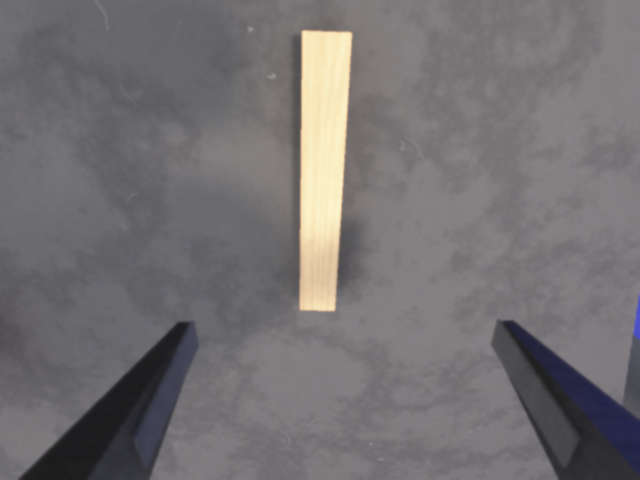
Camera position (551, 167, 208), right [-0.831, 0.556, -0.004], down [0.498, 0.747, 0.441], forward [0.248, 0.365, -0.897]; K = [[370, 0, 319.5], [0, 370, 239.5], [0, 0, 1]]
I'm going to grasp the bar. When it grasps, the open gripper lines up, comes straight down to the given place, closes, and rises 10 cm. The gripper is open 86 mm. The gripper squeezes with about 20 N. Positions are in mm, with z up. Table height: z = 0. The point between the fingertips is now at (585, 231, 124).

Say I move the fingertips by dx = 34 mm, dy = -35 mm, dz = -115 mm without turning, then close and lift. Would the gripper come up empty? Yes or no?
Yes

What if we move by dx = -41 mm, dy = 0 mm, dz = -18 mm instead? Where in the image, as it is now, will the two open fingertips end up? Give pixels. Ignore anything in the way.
(313, 237) and (595, 235)

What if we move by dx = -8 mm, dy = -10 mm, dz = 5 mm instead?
(188, 305) and (515, 303)
